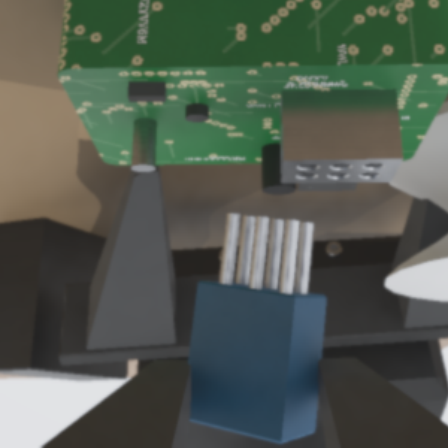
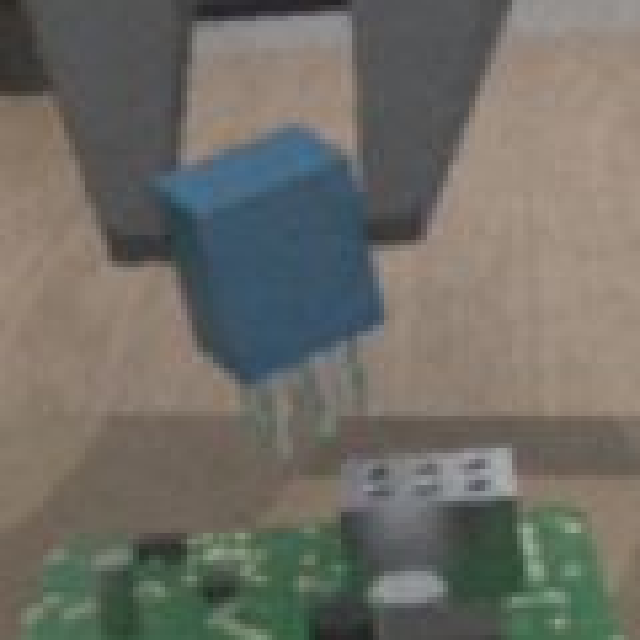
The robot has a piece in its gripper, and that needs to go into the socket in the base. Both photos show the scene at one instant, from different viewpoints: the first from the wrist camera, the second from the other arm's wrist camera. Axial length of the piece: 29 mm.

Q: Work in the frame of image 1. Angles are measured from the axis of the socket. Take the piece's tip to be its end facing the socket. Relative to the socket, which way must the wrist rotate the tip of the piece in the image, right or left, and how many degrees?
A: Left, 8 degrees
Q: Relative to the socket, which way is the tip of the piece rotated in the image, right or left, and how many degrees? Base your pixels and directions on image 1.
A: Right, 8 degrees
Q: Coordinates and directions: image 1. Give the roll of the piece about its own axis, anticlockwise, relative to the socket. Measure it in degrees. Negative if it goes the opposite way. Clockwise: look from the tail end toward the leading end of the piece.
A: 27
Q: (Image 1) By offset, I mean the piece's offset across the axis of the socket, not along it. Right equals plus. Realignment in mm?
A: 11.1 mm
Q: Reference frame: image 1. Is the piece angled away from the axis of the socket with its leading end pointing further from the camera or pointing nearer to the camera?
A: Nearer
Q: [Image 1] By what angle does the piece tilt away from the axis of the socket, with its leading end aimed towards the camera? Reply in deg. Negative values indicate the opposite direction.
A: 11
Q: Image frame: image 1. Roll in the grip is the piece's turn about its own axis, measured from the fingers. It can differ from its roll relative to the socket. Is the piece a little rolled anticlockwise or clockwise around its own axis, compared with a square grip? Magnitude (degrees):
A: 28° anticlockwise
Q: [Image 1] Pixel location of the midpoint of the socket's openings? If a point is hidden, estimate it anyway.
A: [339, 171]
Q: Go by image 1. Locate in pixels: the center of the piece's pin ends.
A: [270, 218]
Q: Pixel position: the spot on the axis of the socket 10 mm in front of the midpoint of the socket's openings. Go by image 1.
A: [343, 236]
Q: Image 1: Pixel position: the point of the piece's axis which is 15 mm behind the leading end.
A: [259, 321]
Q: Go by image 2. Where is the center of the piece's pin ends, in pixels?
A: [313, 421]
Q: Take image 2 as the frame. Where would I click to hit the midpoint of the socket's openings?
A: [426, 477]
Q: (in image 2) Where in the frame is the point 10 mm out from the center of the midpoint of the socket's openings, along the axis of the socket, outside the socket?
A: [420, 387]
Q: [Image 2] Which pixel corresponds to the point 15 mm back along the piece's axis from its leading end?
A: [281, 295]
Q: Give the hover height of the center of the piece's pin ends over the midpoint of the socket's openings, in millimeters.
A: 7.2
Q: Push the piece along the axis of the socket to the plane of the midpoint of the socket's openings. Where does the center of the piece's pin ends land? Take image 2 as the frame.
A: [319, 486]
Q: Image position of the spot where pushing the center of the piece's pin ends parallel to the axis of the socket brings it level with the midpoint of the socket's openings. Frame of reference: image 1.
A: [269, 172]
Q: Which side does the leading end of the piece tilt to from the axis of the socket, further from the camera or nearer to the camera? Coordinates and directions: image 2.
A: Further
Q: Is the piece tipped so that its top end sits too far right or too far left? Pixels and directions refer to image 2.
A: left
